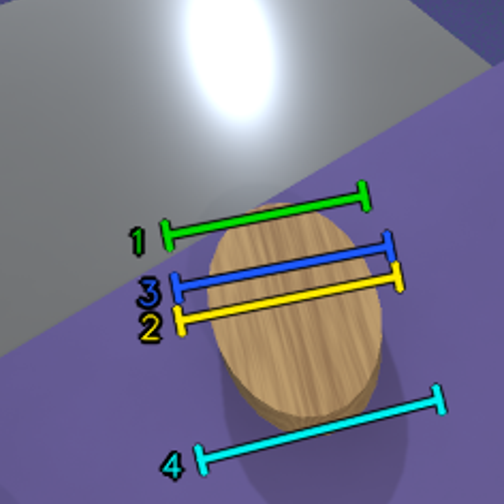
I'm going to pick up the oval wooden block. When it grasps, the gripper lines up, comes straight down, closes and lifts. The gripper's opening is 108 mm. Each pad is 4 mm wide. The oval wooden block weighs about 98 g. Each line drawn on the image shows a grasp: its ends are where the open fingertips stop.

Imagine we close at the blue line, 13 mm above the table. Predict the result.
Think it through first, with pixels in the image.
Open fingertips: (176, 287) and (389, 246)
Way in: clear.
The fingers overlap it by 8 mm from their tips.
Width at the pads: 72 mm
Once gripped, the pads press on it about 15° from head-on.
Weight: about 98 g
Center of mass: (295, 311), 26 mm horizontally from the middle of where it's gripped
The pads can hold that.
Answer: It's held firmly, and lifts cleanly.
